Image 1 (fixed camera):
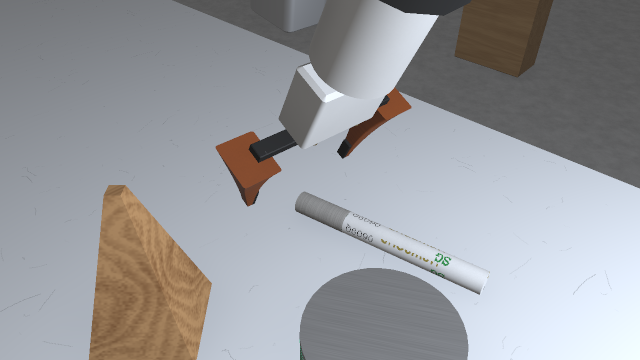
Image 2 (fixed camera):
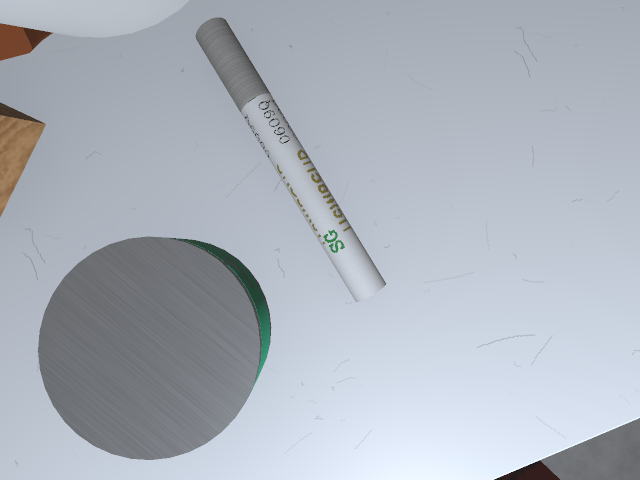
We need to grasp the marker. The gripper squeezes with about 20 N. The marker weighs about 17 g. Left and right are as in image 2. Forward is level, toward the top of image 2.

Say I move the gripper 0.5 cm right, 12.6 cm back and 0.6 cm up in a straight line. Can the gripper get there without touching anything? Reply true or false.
false
